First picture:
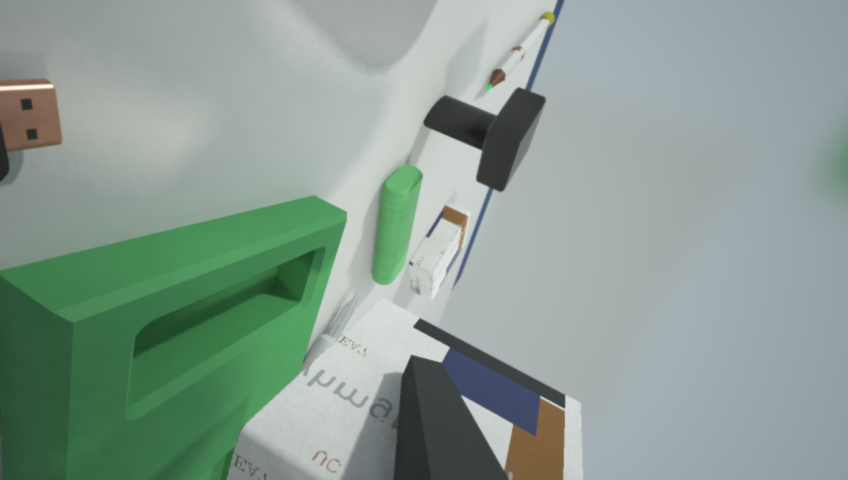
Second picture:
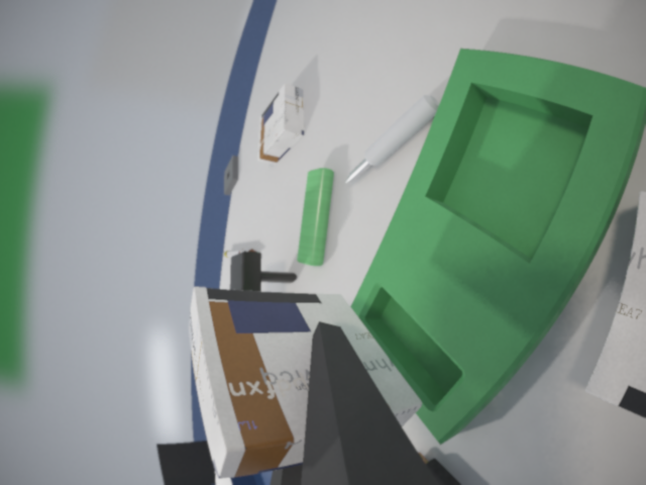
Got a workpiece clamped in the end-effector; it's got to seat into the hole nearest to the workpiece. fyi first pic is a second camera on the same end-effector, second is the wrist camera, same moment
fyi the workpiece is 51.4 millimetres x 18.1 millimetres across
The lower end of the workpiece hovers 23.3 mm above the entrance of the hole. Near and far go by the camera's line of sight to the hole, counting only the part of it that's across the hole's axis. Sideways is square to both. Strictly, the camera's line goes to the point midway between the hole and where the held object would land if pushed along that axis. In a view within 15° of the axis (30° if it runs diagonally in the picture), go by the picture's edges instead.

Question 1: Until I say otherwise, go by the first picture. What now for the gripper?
Move the workpiece 3.0 mm up in the image and 3.0 mm away from the camera. Then slide it straight in.
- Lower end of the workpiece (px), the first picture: (319, 378)
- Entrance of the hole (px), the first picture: (247, 315)
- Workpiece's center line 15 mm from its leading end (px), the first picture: (382, 415)
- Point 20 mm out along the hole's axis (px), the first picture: (318, 359)
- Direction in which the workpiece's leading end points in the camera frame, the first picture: [-0.88, -0.43, 0.20]
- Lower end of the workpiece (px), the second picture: (364, 360)
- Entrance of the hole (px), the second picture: (404, 343)
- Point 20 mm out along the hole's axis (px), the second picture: (365, 350)
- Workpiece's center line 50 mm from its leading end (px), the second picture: (209, 373)
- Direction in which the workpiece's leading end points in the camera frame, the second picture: [0.85, 0.11, 0.52]
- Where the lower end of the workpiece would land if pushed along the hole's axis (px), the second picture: (410, 350)
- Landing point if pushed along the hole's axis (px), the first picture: (233, 323)

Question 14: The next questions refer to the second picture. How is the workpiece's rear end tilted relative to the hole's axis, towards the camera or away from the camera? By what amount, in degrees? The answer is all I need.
Away, 1 degree

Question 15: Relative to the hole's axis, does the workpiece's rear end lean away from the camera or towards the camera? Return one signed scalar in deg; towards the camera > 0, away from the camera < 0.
-1
